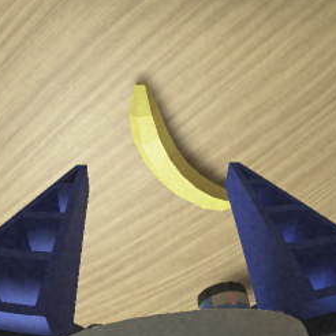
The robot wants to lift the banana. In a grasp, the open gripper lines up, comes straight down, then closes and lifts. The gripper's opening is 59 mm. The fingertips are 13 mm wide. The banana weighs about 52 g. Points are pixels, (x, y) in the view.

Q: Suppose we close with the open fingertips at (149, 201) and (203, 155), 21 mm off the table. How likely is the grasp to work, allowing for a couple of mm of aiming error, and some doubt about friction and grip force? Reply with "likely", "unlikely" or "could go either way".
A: could go either way
